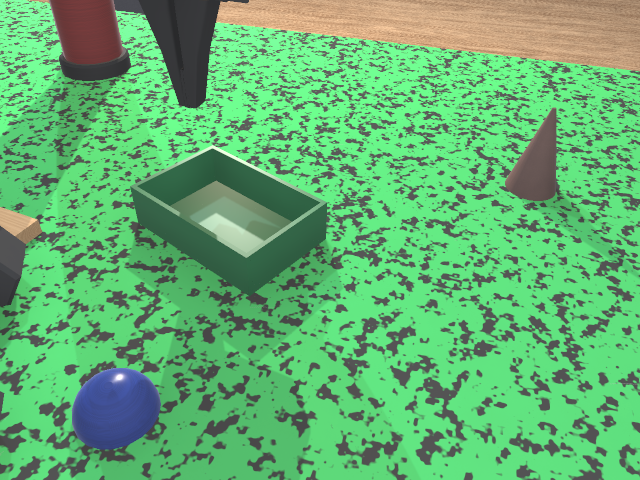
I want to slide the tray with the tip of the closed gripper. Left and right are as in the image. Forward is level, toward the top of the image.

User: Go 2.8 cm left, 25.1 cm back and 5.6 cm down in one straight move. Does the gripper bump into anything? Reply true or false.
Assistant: false
